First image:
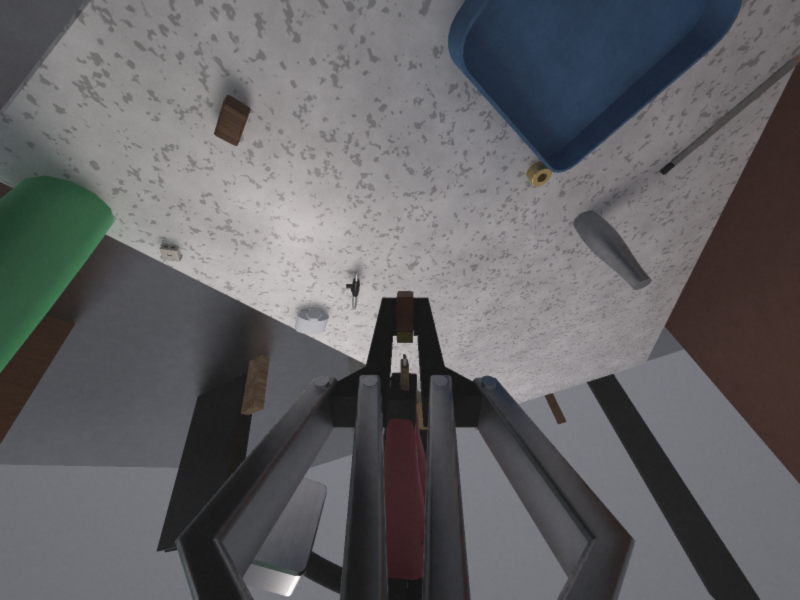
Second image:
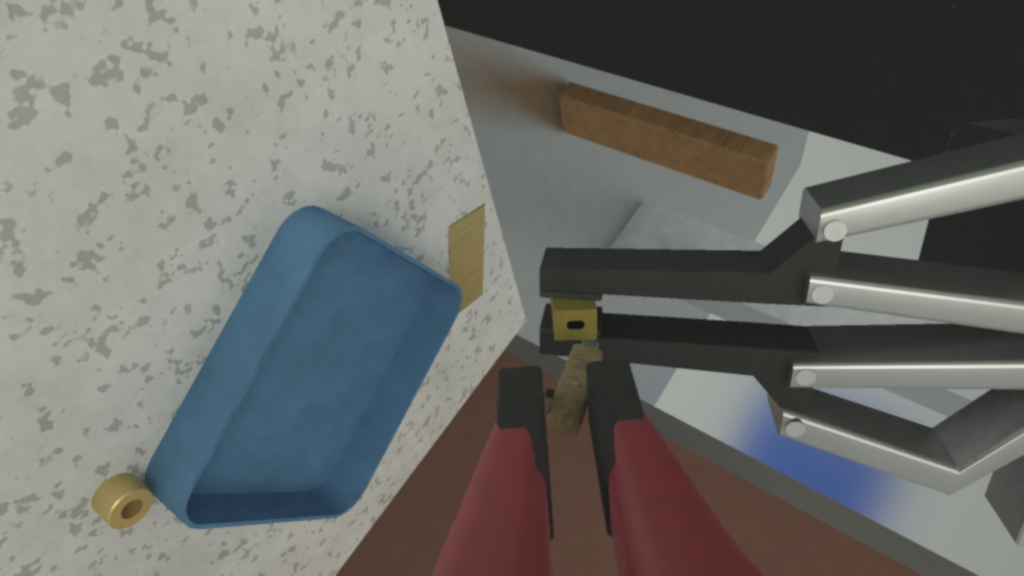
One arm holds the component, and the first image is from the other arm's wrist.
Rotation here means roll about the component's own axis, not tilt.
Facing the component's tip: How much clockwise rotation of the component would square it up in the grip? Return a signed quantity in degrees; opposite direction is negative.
12
